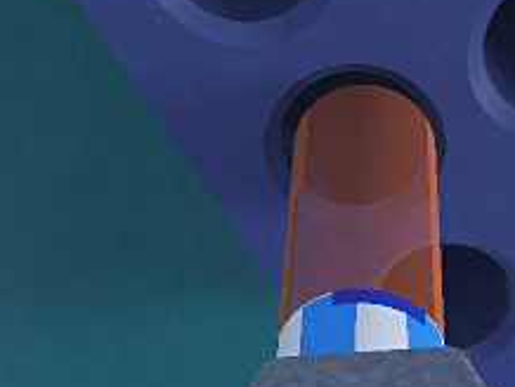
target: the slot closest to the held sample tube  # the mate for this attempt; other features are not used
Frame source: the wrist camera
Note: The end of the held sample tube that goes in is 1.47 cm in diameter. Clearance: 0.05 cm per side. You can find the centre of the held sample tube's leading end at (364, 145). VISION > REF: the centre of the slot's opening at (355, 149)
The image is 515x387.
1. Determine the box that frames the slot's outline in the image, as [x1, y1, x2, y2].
[281, 80, 429, 213]

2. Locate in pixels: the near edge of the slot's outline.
(352, 79)

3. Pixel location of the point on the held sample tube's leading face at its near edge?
(362, 86)

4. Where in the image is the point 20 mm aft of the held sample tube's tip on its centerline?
(362, 256)

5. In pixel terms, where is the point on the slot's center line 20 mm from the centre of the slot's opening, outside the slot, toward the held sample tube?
(359, 263)

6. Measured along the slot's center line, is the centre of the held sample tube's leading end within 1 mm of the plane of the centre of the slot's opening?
Yes

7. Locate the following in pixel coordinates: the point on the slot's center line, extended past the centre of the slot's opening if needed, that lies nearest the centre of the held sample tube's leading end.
(355, 151)

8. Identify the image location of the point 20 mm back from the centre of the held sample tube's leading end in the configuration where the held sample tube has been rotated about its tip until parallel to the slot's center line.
(370, 259)

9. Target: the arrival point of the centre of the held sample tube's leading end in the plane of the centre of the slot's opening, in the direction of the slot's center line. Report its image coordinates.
(364, 143)

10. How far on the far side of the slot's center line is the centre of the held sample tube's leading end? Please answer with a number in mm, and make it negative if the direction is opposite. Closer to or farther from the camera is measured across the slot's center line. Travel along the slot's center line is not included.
-1

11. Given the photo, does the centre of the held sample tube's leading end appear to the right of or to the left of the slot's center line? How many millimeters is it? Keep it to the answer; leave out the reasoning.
Right, 1 mm

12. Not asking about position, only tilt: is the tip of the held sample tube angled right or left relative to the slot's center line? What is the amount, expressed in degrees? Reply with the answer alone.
Right, 2°

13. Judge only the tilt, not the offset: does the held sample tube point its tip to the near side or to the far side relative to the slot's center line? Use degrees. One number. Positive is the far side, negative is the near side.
1
